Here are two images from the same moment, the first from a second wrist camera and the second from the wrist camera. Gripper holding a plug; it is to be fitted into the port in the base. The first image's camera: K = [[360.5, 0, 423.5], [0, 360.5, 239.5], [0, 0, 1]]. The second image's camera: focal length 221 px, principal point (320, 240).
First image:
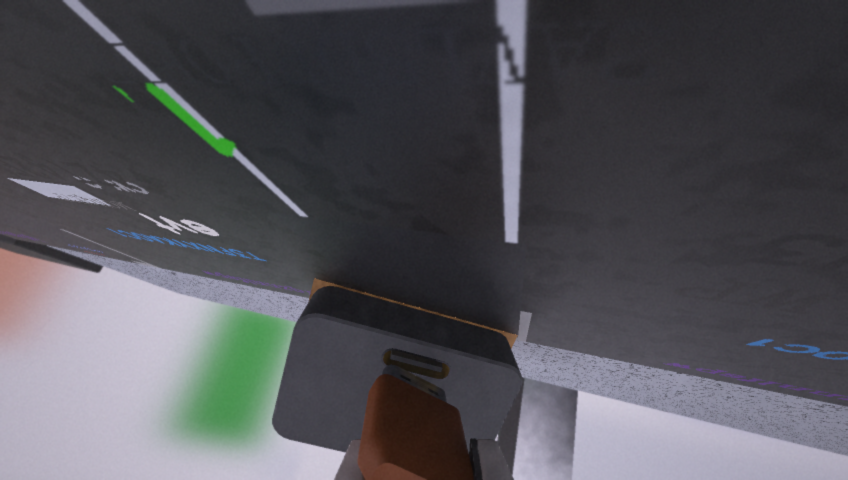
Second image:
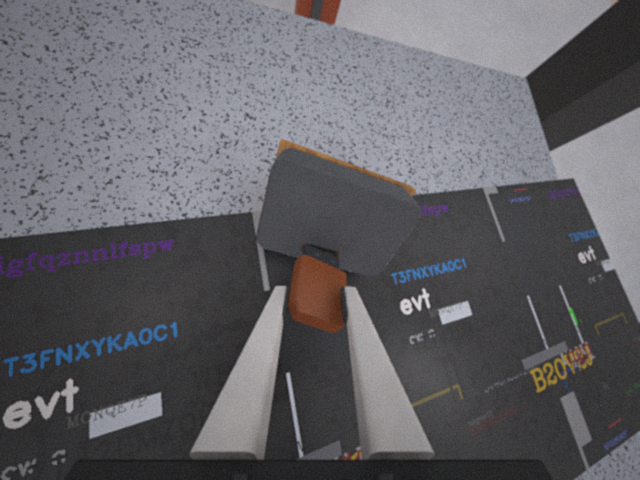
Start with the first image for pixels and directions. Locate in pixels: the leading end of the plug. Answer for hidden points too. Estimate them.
(414, 384)
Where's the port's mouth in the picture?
(416, 364)
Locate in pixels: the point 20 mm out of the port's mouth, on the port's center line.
(416, 403)
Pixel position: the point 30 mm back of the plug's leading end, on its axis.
(416, 445)
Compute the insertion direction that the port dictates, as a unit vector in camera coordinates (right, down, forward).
[-0.01, -0.32, 0.95]
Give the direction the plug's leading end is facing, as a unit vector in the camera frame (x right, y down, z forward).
[-0.05, -0.20, 0.98]
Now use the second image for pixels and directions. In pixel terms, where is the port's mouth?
(320, 252)
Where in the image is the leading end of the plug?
(321, 255)
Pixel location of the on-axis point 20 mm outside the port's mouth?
(320, 273)
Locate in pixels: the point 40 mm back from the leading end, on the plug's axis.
(318, 312)
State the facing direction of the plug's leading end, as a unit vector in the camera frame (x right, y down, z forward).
[0.05, -0.68, 0.74]
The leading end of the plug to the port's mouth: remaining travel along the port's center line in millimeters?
6.8 mm
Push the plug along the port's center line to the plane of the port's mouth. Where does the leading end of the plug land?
(321, 248)
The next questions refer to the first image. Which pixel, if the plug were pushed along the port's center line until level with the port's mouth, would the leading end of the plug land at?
(414, 372)
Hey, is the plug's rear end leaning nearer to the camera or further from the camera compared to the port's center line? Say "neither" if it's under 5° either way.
nearer
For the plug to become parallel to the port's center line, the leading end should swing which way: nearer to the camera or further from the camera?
nearer
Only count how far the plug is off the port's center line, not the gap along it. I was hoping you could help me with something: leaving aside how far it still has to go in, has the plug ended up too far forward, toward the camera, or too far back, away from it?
back
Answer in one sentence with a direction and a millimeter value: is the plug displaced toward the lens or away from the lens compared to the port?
It is displaced 3.4 mm away from the lens.
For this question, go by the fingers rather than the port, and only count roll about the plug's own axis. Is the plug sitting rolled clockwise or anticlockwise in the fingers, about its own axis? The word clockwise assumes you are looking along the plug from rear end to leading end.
clockwise
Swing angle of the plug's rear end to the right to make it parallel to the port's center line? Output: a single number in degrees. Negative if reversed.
-2
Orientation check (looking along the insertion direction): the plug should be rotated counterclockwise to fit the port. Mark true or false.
True
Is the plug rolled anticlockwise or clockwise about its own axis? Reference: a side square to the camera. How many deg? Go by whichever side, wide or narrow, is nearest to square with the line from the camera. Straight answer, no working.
clockwise, 32°
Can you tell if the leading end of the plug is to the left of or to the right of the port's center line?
left
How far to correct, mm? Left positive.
-0.8 mm
